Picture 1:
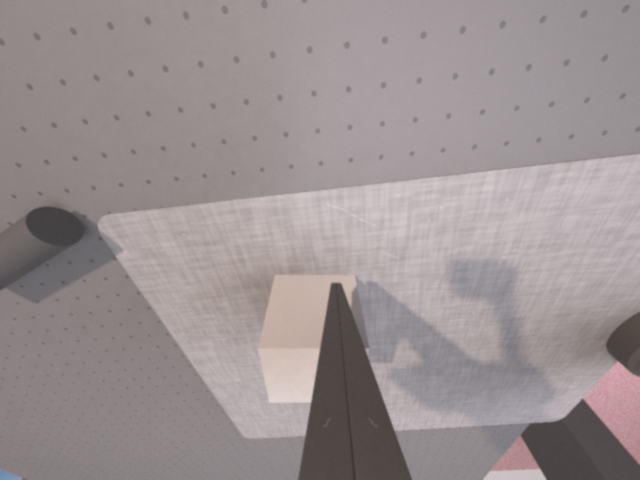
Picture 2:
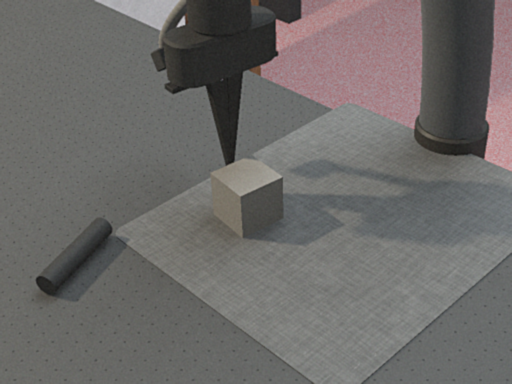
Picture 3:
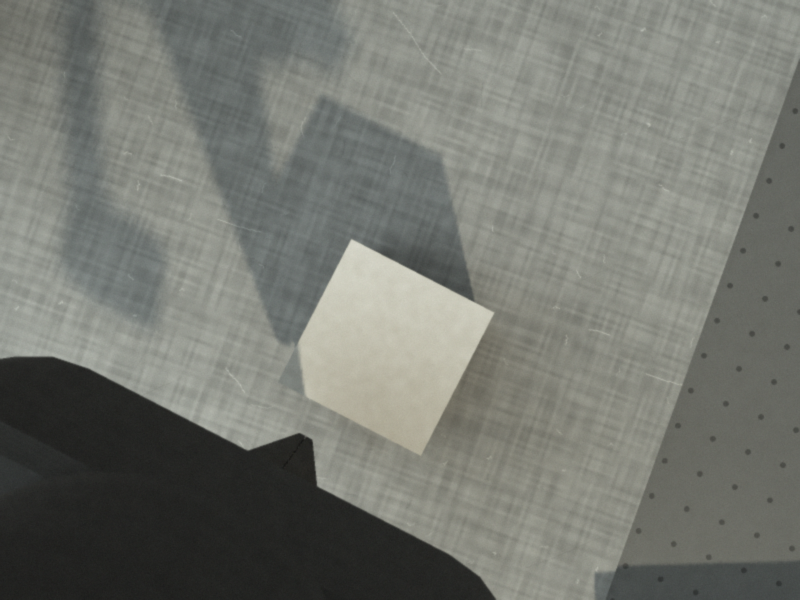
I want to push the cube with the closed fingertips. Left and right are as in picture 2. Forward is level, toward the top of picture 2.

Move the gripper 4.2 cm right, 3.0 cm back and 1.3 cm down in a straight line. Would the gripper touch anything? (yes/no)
yes
